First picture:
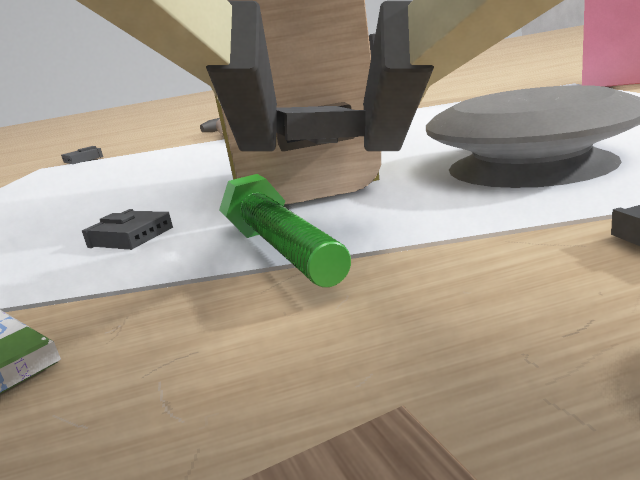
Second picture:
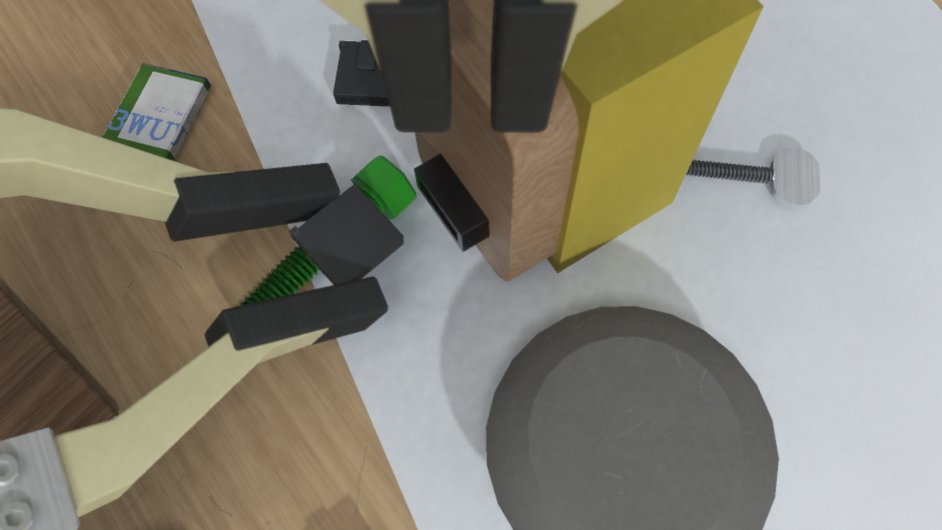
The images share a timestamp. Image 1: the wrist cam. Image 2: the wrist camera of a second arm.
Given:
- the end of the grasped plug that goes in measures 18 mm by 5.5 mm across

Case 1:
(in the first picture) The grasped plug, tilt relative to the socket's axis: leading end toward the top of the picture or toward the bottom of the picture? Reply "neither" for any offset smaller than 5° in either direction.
neither
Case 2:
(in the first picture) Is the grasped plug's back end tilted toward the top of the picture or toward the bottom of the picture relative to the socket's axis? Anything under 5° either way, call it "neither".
neither
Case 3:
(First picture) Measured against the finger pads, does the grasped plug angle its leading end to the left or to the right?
Left
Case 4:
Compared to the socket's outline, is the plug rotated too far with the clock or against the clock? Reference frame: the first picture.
with
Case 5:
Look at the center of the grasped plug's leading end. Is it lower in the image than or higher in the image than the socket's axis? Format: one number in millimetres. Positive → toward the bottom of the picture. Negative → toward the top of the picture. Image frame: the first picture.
-4.7
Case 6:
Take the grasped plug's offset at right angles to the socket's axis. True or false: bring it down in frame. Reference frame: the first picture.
True
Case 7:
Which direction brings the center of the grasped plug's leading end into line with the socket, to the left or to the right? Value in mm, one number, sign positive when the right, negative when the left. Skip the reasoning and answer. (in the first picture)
5.3
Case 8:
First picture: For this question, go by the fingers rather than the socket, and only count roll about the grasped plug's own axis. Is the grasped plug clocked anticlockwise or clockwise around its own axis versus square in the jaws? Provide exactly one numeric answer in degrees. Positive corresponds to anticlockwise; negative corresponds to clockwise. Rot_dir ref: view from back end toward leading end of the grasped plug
0
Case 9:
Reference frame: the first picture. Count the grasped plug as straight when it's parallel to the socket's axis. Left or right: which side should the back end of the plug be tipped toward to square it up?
Left
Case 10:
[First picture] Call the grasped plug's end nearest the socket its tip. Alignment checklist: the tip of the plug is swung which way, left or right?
left
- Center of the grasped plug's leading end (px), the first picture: [303, 117]
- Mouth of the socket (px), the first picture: [315, 128]
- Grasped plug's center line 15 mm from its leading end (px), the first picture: [321, 123]
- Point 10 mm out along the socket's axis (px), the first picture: [320, 133]
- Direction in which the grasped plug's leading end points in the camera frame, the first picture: [-0.32, -0.31, 0.90]
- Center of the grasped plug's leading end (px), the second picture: [380, 213]
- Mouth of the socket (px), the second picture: [438, 210]
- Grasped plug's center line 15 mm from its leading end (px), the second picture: [332, 252]
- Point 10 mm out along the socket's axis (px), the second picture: [404, 230]
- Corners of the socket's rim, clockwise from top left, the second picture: [418, 178], [457, 233], [458, 242], [420, 189]
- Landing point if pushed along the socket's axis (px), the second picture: [427, 186]
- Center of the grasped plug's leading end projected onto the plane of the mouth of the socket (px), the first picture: [297, 112]
